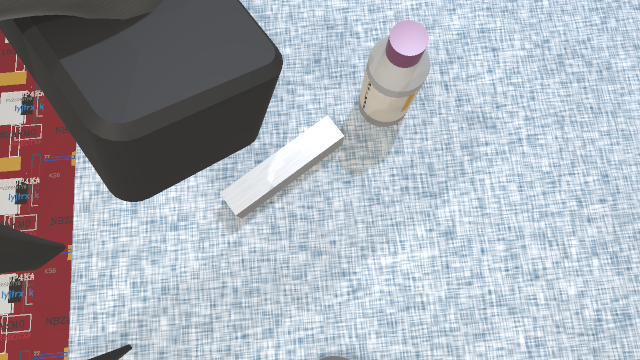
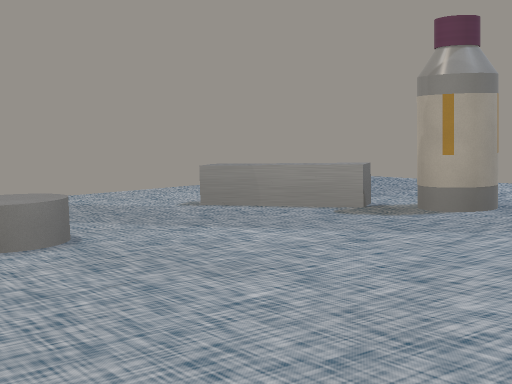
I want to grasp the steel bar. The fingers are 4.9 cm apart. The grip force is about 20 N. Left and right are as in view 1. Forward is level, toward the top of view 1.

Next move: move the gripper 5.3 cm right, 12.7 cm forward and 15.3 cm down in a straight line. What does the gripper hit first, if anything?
Nothing
